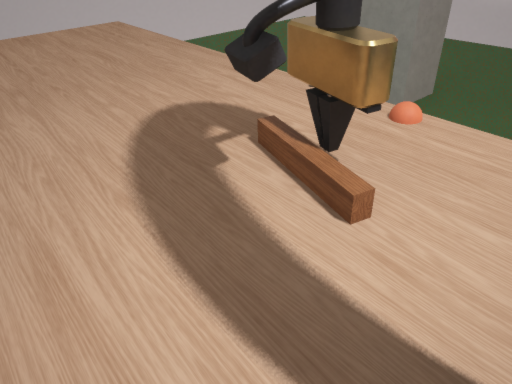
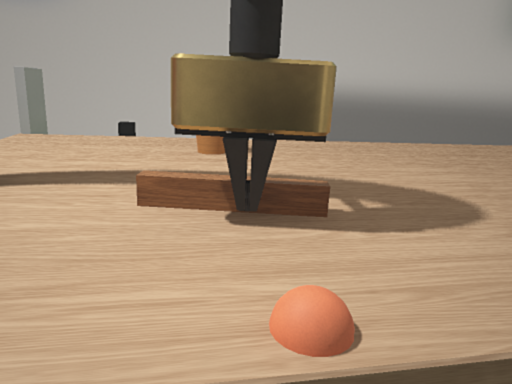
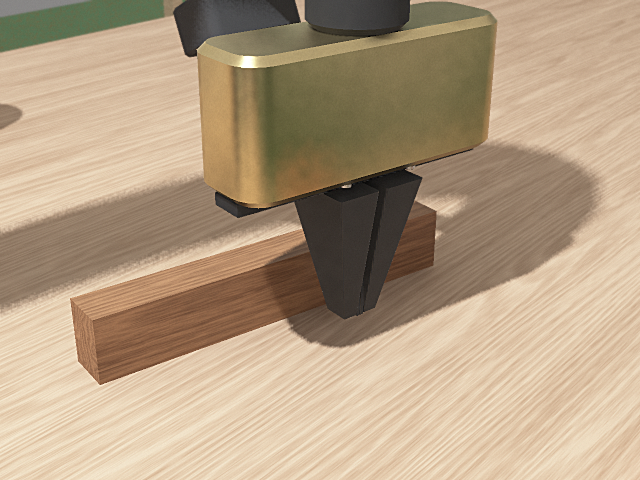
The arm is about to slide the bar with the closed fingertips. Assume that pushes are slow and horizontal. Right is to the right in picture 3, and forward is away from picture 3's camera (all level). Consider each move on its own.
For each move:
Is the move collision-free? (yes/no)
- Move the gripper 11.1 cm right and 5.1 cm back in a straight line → yes
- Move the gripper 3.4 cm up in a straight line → yes
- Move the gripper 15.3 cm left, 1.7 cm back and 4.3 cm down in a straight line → no
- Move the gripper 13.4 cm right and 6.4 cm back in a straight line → yes
